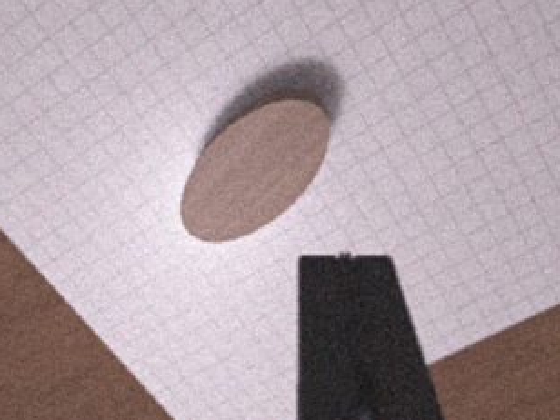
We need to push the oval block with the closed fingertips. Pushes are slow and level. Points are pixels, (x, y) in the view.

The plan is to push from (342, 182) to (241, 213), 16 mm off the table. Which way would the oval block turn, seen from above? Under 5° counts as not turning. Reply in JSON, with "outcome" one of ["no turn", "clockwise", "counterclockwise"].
{"outcome": "clockwise"}
